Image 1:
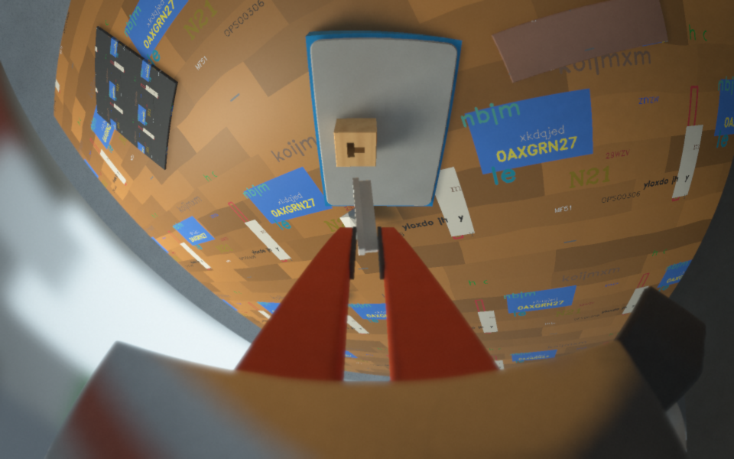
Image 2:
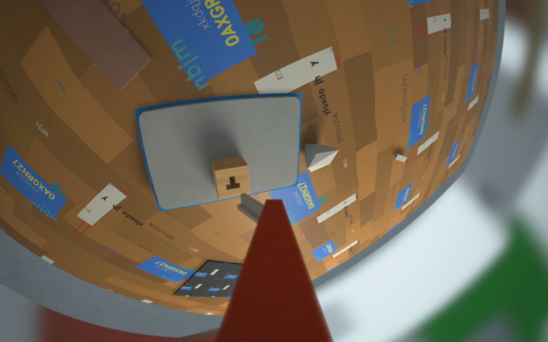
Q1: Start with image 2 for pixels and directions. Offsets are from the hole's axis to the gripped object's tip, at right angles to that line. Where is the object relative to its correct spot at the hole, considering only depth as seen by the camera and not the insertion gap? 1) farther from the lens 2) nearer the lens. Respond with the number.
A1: 2
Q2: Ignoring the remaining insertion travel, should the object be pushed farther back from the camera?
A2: Yes.
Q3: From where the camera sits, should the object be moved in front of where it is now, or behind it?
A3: behind
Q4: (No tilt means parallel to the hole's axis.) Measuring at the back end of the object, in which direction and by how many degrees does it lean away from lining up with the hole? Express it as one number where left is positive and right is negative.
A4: -19°
